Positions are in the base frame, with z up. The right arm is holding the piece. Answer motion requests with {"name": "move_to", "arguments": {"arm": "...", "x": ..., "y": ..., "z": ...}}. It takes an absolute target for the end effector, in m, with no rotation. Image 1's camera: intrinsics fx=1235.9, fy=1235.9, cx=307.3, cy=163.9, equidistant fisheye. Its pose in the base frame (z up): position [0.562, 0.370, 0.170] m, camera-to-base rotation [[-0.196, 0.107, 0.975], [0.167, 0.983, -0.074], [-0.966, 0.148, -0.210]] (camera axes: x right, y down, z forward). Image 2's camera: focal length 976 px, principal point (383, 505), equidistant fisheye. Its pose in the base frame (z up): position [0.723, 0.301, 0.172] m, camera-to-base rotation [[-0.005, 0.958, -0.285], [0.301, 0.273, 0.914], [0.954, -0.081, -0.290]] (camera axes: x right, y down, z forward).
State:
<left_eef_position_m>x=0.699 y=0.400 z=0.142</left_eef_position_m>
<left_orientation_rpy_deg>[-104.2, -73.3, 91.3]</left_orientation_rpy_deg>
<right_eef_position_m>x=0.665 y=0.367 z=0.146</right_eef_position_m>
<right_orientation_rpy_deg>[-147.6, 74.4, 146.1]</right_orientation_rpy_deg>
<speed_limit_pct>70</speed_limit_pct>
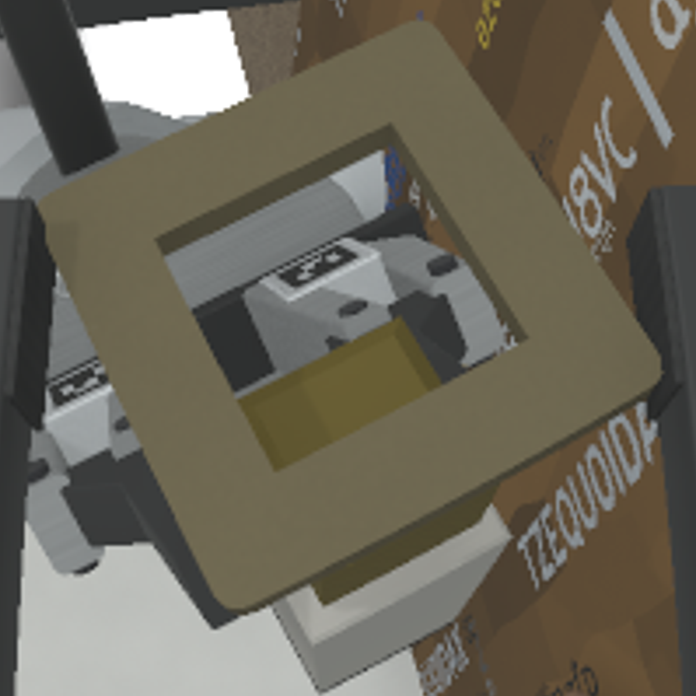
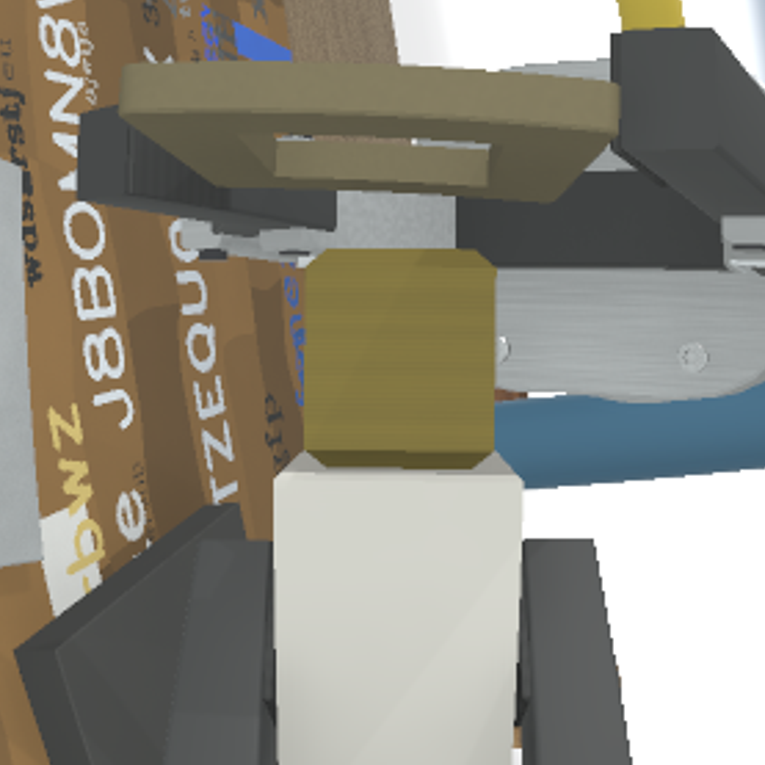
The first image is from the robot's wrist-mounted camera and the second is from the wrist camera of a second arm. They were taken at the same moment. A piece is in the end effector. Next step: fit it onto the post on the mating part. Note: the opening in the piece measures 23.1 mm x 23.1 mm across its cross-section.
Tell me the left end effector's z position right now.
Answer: 0.142 m

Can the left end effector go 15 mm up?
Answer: {"name": "move_to", "arguments": {"arm": "left", "x": 0.699, "y": 0.400, "z": 0.157}}

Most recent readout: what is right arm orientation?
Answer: [-147.6, 74.4, 146.1]
